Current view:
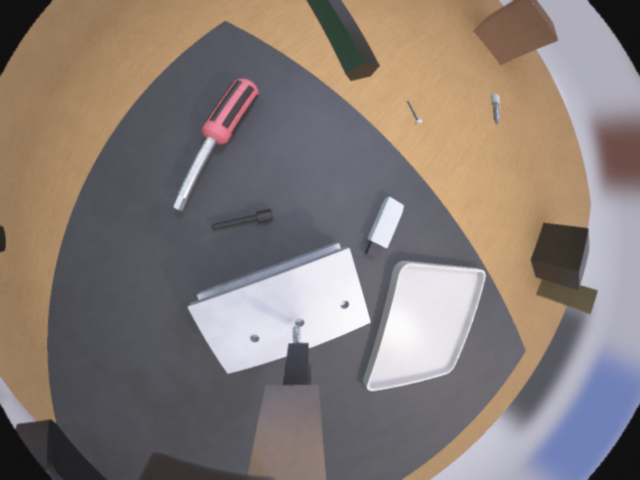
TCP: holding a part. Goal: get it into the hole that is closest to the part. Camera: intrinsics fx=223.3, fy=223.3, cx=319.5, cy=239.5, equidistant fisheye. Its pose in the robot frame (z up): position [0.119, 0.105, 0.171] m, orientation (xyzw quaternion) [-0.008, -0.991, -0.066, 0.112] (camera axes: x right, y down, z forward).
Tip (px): (296,329)
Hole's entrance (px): (299,322)
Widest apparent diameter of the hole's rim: 10 px
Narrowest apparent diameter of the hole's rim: 9 px
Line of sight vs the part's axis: 34°
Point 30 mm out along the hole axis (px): (307,346)
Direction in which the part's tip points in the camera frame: [-0.11, -0.19, 0.98]
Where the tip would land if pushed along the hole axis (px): (295,325)
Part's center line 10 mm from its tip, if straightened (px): (298,336)
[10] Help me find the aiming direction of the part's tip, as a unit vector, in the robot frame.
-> [-0.11, -0.06, -0.99]
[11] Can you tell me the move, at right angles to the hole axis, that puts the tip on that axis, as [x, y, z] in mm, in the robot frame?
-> [-2.9, -1.9, 0.0]
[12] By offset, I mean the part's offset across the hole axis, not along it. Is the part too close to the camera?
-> No.
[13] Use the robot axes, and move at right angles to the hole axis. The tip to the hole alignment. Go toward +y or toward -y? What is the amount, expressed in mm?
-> -y, 1.9 mm
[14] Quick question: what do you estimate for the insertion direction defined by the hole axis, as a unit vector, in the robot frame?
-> [0.00, 0.00, -1.00]
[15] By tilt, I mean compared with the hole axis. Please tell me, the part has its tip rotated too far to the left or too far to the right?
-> Too far to the right.
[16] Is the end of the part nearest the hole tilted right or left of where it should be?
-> right
